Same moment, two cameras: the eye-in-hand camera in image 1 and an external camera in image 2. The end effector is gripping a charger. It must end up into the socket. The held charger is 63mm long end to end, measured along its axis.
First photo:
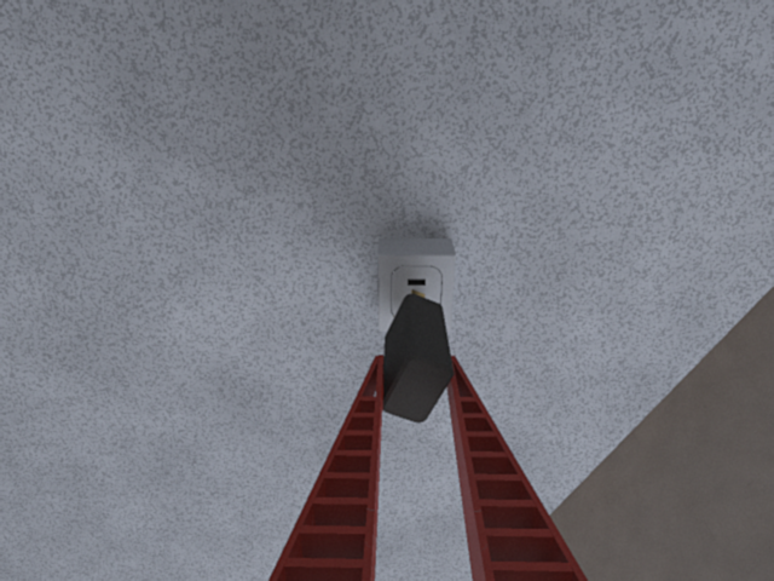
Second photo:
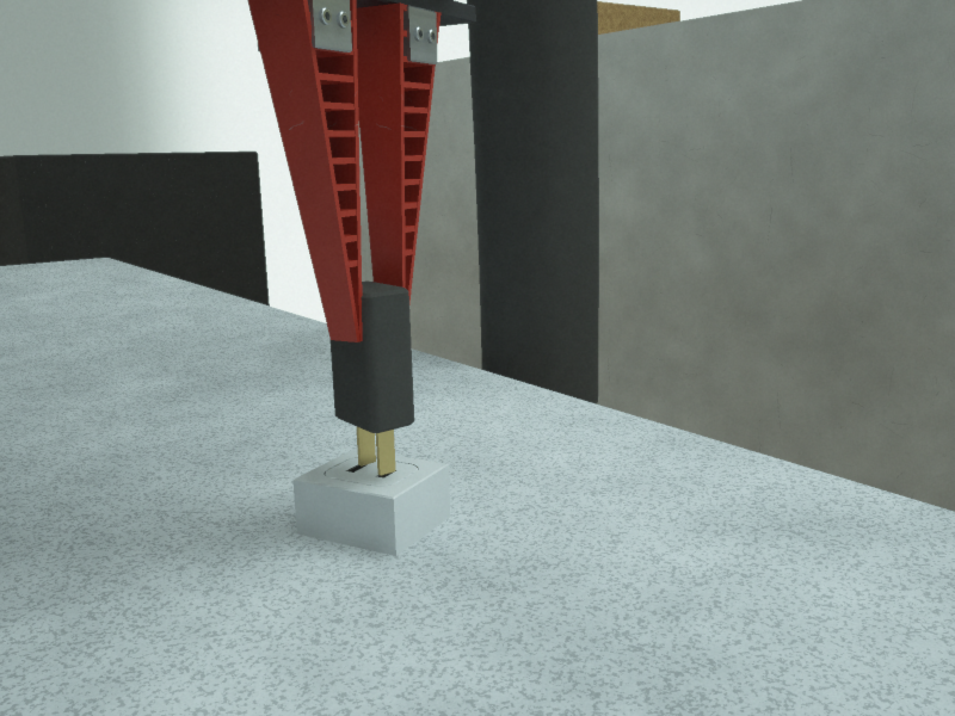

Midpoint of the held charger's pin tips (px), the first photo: (412, 303)
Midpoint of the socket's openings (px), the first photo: (416, 294)
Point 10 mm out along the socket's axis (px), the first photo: (417, 304)
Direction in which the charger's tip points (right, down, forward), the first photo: [0.02, -0.46, 0.89]
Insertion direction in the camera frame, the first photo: [0.02, -0.46, 0.89]
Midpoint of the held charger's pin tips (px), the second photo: (376, 468)
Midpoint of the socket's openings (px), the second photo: (371, 470)
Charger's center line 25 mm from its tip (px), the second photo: (373, 398)
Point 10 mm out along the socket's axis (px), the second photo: (370, 443)
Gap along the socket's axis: 2 mm
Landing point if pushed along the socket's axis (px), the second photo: (377, 473)
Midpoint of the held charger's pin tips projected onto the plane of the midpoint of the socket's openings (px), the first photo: (412, 301)
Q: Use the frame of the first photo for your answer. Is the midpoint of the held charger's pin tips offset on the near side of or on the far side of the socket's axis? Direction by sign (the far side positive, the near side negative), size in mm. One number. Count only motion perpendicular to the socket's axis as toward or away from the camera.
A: 4
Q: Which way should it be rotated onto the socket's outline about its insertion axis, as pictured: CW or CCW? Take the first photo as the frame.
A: CCW
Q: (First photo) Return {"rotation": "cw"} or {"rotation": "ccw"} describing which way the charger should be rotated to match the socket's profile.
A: {"rotation": "ccw"}
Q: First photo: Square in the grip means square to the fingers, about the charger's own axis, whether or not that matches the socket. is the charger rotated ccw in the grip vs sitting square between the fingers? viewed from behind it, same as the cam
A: no
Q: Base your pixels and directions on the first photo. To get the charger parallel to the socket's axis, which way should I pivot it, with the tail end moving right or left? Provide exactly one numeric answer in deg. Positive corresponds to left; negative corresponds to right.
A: 0
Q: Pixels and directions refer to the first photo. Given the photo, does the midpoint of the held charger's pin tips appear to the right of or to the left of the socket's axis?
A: Left
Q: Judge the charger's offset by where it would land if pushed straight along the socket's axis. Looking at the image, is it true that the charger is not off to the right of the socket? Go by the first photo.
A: Yes
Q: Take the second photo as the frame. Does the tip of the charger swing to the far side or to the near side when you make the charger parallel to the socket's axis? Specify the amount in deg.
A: 0°
